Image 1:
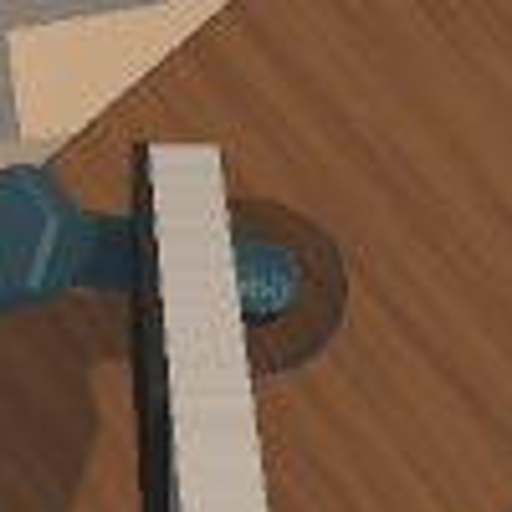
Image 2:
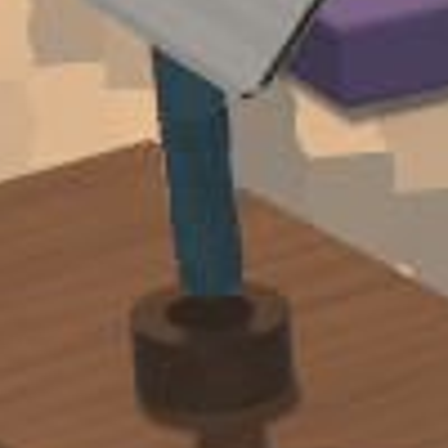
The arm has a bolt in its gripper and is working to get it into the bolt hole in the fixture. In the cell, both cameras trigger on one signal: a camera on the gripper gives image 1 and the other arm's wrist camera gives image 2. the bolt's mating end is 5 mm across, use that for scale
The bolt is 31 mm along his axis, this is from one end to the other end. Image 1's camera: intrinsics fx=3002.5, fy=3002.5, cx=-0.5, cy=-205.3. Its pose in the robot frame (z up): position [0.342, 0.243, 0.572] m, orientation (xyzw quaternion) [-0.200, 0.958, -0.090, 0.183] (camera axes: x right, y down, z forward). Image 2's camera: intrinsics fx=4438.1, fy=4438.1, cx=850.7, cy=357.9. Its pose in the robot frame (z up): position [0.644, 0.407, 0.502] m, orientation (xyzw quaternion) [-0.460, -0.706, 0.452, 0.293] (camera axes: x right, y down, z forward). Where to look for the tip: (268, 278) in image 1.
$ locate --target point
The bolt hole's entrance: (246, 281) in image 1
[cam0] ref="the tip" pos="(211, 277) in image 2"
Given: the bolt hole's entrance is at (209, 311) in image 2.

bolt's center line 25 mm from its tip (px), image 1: (55, 244)
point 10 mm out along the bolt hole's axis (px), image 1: (209, 265)
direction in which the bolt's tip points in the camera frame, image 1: [0.59, 0.21, 0.78]
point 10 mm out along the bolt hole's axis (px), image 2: (201, 183)
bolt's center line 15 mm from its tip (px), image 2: (193, 117)
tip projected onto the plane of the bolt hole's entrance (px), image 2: (213, 300)
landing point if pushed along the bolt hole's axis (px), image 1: (274, 280)

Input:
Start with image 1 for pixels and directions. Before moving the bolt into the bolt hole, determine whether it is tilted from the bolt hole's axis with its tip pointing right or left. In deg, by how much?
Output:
right, 18°

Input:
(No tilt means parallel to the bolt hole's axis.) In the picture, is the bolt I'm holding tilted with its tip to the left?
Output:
No
